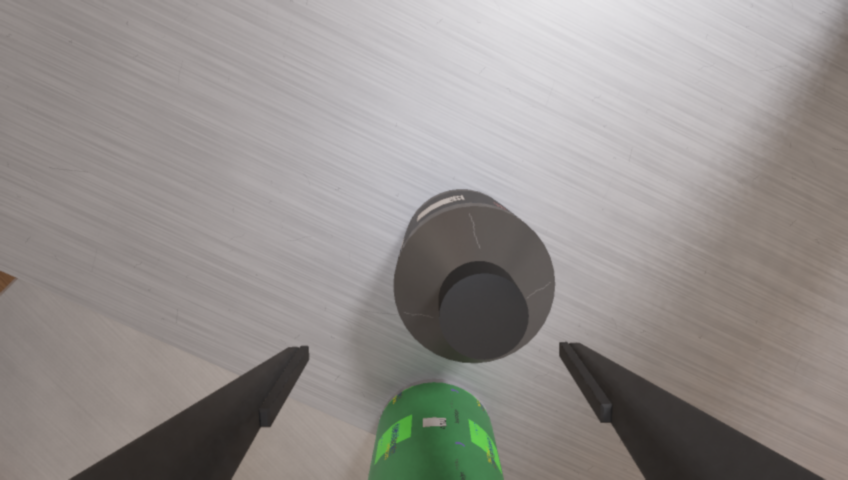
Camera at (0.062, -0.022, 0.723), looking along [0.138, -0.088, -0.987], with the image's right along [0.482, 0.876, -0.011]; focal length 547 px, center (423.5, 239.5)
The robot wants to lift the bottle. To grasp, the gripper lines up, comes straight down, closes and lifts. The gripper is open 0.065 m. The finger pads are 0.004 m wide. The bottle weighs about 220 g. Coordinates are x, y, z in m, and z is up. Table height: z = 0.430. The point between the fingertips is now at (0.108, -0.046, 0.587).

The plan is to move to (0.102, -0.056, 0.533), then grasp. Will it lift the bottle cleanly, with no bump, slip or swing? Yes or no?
No

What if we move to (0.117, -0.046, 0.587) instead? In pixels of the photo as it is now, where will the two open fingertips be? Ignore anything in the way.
(326, 380) and (573, 376)

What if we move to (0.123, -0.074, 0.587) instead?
(247, 445) and (488, 442)

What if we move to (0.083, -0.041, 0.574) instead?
(287, 252) and (521, 247)

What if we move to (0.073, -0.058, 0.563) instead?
(233, 242) and (451, 239)
